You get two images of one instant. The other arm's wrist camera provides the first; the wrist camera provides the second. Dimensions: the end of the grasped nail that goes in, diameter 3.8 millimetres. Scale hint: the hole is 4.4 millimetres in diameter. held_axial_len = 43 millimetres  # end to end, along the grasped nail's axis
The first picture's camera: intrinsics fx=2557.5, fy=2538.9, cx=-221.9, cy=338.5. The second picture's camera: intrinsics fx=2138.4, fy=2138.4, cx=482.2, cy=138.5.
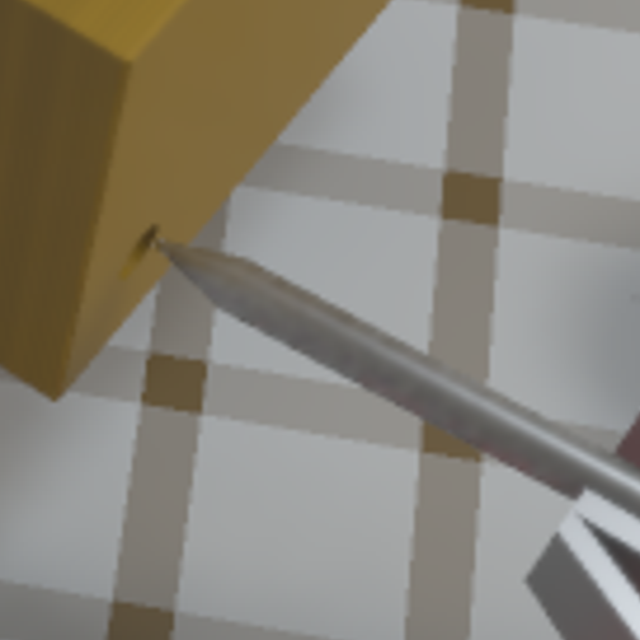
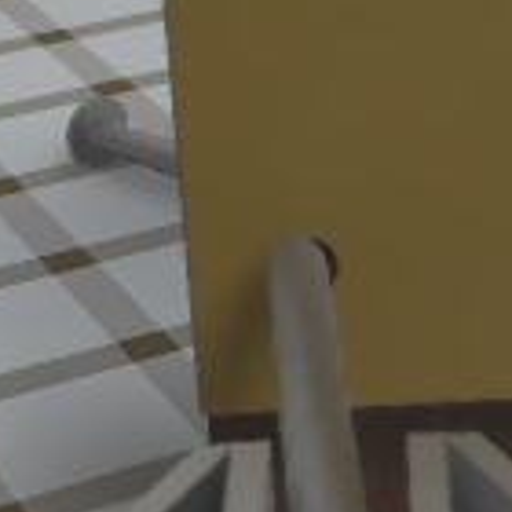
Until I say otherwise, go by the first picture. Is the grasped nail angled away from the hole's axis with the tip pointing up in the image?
No
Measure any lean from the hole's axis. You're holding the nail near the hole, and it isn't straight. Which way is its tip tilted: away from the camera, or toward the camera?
toward
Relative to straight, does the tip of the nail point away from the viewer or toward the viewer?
toward
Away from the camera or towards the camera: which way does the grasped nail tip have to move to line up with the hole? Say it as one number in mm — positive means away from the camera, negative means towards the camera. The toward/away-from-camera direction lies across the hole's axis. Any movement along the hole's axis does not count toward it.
3
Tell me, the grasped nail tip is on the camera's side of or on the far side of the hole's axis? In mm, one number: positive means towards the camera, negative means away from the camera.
3
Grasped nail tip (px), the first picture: (156, 242)
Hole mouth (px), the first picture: (138, 252)
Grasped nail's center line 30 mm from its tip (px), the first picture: (573, 466)
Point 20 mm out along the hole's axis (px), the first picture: (393, 414)
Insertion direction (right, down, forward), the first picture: [-0.79, -0.54, 0.30]
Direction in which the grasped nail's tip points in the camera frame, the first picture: [-0.83, -0.48, 0.27]
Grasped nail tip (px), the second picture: (290, 227)
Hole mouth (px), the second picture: (304, 267)
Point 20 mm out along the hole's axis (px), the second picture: (297, 423)
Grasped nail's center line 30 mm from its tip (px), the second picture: (322, 471)
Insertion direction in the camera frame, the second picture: [-0.06, -0.38, 0.92]
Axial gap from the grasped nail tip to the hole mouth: 1 mm
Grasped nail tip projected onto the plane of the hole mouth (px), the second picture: (291, 219)
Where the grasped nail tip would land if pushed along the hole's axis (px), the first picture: (139, 232)
